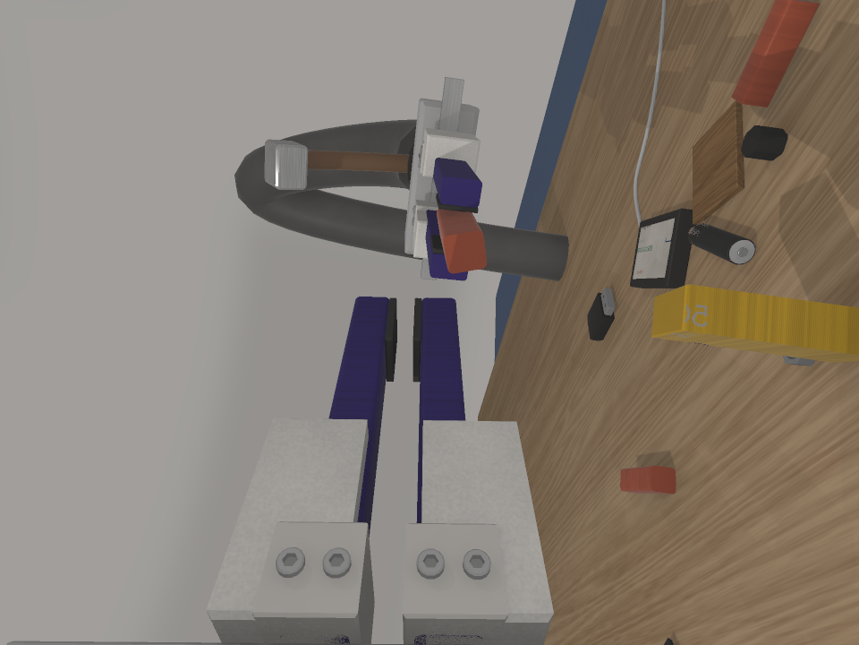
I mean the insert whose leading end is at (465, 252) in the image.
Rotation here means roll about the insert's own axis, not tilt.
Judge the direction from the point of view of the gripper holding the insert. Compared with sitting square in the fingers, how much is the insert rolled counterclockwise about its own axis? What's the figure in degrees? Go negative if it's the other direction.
-16.5

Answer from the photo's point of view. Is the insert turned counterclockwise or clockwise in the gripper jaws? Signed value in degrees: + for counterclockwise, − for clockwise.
16.5
